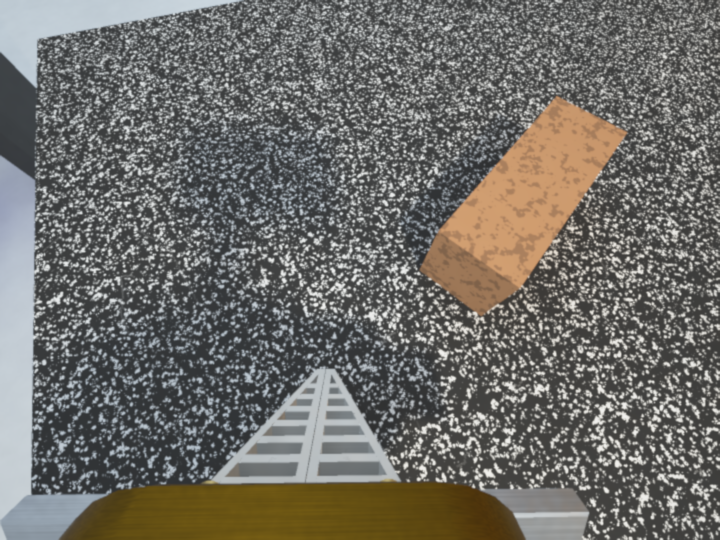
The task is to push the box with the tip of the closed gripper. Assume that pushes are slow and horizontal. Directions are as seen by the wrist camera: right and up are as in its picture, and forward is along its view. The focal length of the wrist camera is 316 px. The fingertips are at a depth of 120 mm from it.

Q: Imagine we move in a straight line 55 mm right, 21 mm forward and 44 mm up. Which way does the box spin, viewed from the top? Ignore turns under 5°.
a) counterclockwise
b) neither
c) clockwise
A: b

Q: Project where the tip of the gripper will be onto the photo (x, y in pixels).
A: [453, 266]
